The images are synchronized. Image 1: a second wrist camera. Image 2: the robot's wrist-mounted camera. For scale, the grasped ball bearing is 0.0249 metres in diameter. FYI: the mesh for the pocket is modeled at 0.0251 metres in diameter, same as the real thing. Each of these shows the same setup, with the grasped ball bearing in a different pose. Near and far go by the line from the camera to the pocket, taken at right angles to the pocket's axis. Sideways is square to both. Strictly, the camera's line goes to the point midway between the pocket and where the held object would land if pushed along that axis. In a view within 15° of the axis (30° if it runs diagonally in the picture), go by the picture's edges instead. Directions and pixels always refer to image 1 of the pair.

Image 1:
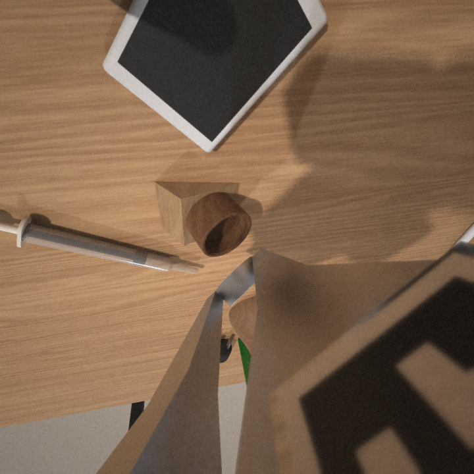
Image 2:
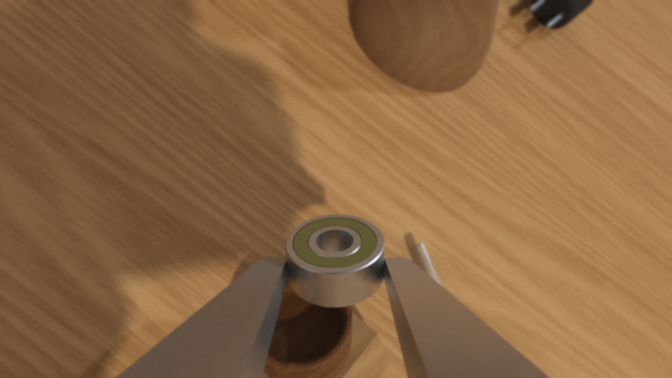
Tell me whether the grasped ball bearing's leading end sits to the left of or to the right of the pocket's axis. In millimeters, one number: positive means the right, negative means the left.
-9.0
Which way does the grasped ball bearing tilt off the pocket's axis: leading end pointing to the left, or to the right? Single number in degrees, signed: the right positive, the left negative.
-6
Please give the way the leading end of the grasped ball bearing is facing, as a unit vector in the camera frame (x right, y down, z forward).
[-0.69, -0.70, 0.19]
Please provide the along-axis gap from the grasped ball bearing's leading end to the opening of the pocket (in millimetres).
14.8

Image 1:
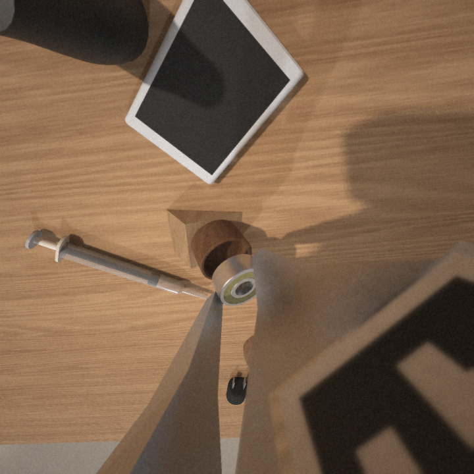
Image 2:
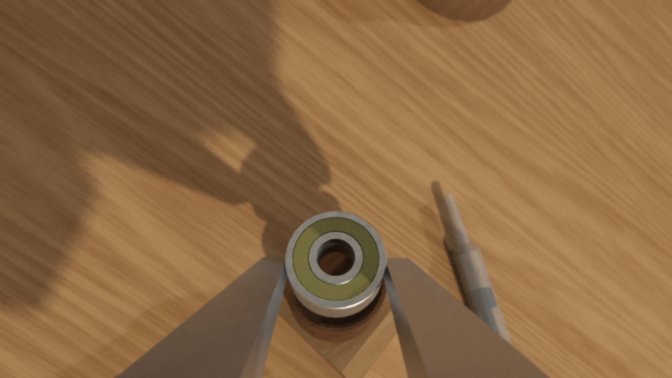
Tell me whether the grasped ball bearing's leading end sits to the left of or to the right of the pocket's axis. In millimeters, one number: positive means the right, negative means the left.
0.0
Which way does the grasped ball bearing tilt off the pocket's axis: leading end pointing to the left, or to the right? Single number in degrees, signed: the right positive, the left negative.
0
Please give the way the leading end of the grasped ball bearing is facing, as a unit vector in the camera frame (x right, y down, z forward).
[-0.42, -0.58, 0.70]
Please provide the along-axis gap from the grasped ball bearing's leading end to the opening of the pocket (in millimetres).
9.5

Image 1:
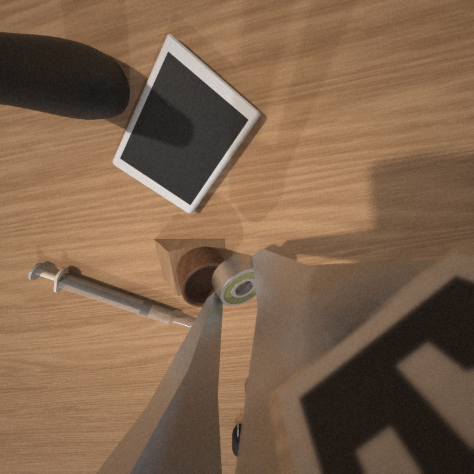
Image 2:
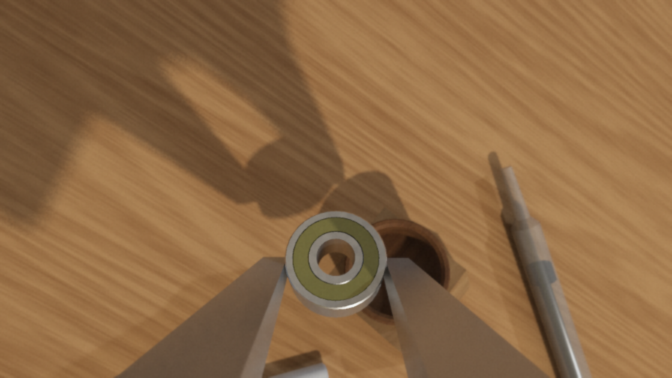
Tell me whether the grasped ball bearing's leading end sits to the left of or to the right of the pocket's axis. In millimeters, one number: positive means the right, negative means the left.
15.0
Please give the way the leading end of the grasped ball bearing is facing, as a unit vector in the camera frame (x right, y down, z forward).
[-0.42, -0.58, 0.70]
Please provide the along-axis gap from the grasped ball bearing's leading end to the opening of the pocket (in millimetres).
8.8

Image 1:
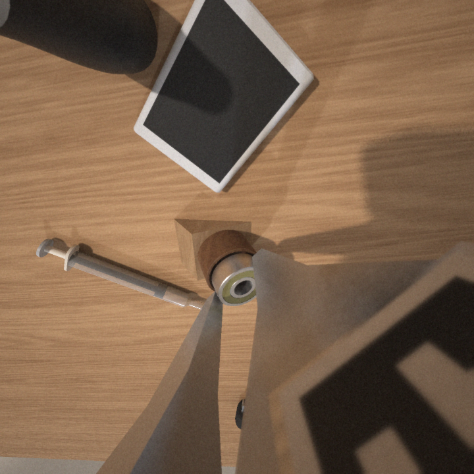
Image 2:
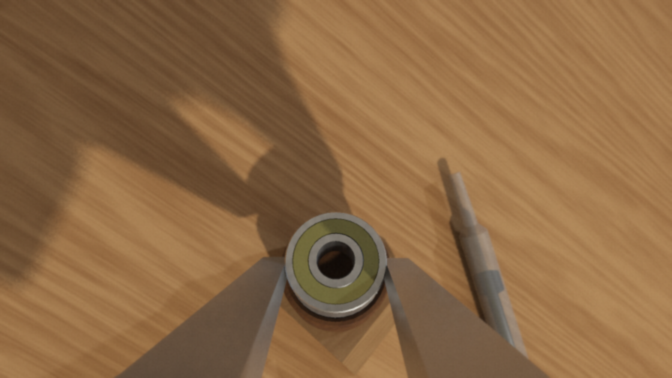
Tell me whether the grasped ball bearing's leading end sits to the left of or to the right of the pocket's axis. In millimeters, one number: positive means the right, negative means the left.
0.0
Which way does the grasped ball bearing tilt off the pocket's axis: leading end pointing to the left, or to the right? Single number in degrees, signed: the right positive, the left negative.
0
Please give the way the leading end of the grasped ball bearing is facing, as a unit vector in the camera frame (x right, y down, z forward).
[-0.37, -0.54, 0.75]
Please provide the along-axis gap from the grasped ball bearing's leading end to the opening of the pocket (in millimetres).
0.5
